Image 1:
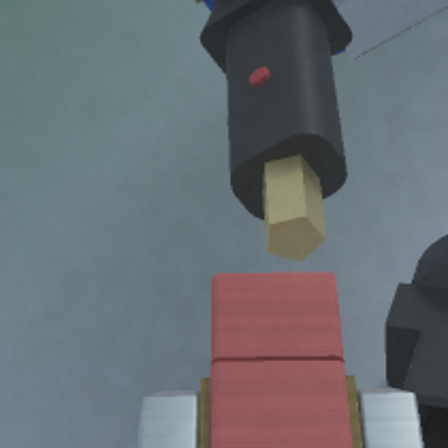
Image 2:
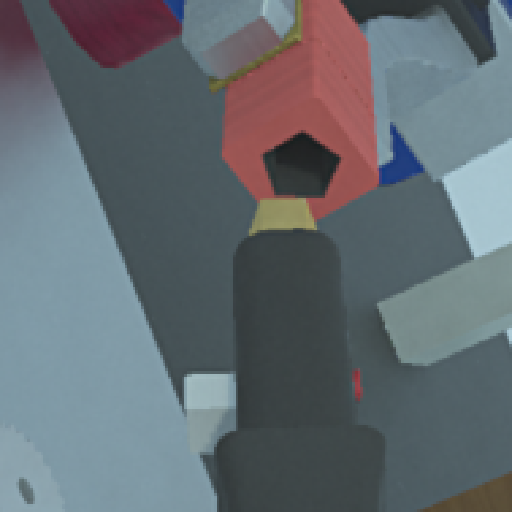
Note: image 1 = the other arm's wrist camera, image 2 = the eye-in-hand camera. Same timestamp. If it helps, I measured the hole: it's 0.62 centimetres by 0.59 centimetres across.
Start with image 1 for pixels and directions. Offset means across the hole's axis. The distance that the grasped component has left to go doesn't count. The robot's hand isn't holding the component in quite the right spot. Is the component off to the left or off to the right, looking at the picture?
It's off to the right.
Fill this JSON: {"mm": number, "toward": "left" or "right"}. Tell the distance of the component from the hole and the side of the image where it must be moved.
{"mm": 2.0, "toward": "left"}
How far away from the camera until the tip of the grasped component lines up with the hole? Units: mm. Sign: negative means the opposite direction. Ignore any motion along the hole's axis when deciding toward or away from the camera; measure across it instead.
-0.4
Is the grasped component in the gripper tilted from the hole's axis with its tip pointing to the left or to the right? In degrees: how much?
right, 1°
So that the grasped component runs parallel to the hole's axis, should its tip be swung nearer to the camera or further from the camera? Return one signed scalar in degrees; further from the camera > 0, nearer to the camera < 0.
-2
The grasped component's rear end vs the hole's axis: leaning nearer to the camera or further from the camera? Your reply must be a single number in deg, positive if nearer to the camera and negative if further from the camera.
2
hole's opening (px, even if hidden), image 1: [273, 318]
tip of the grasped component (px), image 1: [294, 239]
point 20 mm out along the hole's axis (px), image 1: [267, 174]
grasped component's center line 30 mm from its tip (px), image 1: [277, 52]
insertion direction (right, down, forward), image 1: [0.02, 0.61, -0.79]
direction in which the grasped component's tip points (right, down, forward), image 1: [0.03, 0.64, -0.77]
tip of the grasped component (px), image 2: [283, 223]
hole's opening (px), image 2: [301, 167]
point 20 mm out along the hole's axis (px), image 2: [302, 312]
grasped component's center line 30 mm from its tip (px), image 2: [299, 484]
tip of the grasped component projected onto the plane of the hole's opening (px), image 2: [283, 150]
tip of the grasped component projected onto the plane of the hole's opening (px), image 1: [299, 321]
